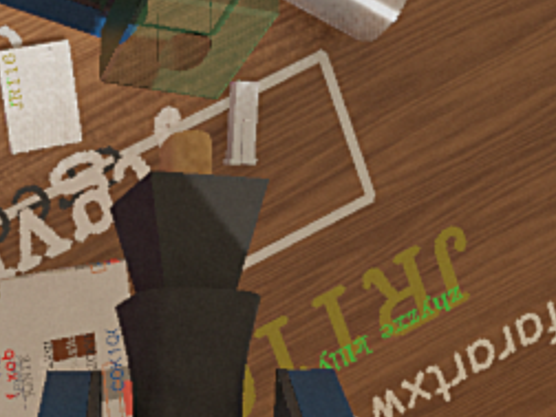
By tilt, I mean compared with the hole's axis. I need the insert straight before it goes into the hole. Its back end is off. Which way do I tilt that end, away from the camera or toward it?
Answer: Toward the camera.
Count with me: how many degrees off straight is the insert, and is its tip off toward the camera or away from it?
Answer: 11 degrees, toward the camera.
